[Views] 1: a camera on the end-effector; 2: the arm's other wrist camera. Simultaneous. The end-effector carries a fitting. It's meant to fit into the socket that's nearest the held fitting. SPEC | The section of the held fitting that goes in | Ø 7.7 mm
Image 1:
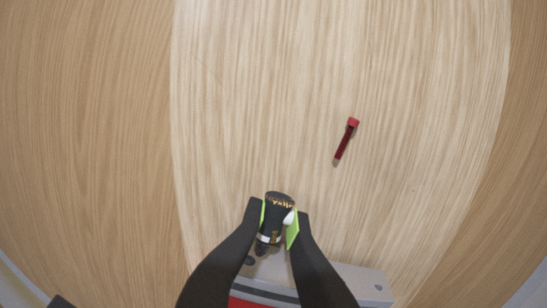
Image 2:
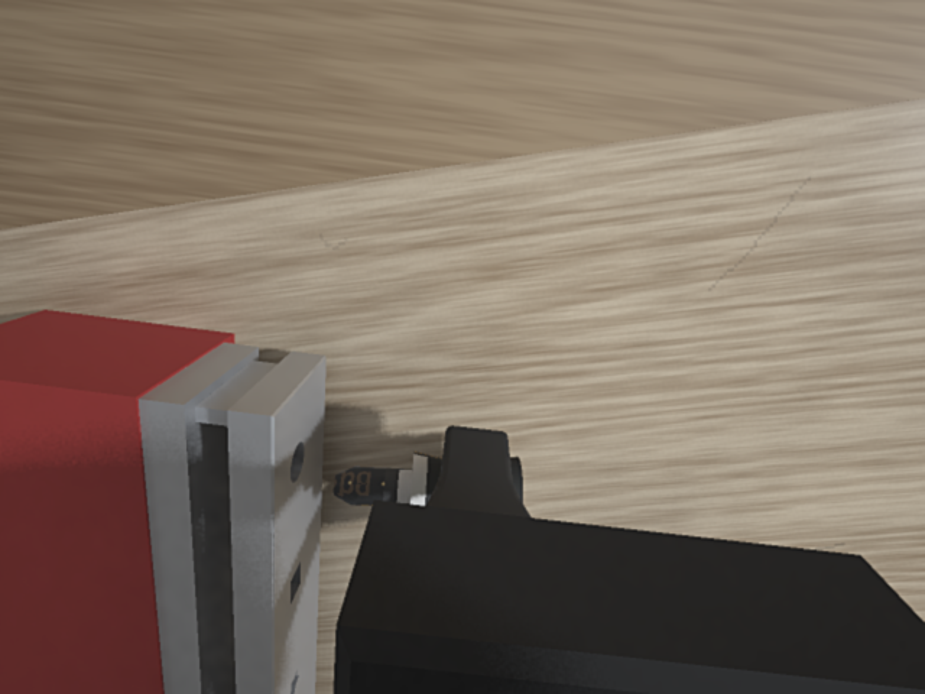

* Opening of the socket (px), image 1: [248, 260]
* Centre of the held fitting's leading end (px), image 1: [258, 254]
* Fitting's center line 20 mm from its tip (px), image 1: [269, 226]
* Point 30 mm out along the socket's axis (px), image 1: [265, 223]
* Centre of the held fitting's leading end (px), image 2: [335, 484]
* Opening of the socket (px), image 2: [297, 462]
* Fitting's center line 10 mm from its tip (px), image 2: [384, 487]
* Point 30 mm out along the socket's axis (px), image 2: [444, 481]
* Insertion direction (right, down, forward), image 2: [-0.99, -0.12, 0.02]
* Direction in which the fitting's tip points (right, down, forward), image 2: [-1.00, -0.06, -0.06]
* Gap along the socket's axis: 8 mm
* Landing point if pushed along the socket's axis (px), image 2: [295, 479]
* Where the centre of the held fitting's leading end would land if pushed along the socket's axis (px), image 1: [254, 263]

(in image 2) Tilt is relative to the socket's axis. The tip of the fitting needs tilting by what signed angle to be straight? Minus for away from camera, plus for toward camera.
-3°

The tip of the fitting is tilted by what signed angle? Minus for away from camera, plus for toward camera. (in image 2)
+3°

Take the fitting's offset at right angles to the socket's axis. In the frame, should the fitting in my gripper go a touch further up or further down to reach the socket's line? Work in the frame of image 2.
up

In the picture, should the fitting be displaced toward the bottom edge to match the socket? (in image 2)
No

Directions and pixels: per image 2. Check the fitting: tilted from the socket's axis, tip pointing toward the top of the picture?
No
